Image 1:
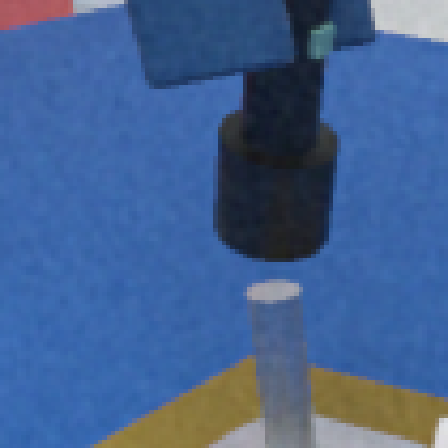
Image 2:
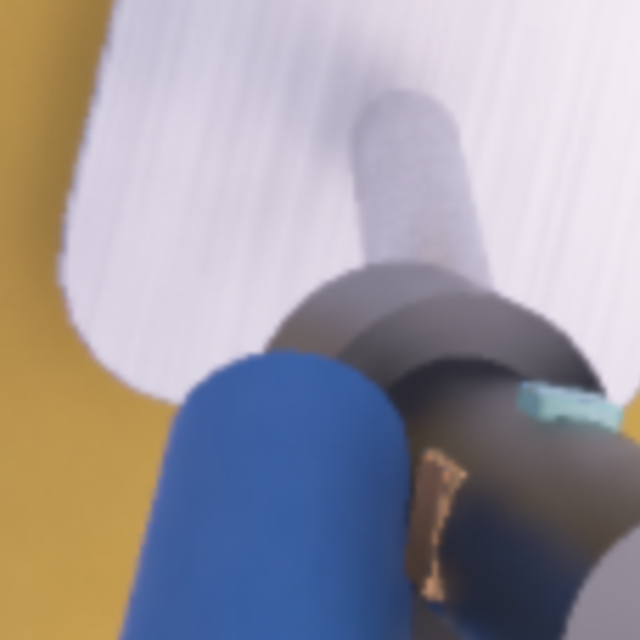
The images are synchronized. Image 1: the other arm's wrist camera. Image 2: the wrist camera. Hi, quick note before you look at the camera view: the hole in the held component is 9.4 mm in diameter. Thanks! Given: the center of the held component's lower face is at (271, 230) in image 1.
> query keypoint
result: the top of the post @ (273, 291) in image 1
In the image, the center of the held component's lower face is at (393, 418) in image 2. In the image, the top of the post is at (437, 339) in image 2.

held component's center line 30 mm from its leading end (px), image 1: (285, 58)
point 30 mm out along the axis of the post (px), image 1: (251, 105)
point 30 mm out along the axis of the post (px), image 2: (478, 579)
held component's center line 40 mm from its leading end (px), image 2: (574, 562)
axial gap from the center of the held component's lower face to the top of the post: 0.0091 m
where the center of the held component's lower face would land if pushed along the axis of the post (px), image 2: (386, 354)
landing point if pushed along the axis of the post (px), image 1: (277, 283)
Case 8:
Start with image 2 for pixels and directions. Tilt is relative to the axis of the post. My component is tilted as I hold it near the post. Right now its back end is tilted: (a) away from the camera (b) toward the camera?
b
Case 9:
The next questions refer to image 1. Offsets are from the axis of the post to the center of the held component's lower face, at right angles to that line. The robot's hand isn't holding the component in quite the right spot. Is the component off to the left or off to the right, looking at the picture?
It's off to the right.
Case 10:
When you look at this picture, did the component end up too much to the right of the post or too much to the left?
right
